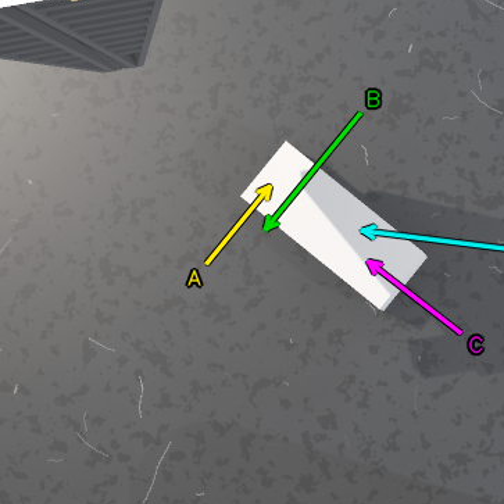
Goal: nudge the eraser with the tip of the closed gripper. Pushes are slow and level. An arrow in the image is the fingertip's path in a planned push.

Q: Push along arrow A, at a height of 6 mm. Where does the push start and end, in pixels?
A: From (207, 263) to (269, 186)

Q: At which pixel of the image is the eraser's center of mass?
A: (335, 227)

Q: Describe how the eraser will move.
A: It slides, and turns clockwise by about 25° (seen from above).
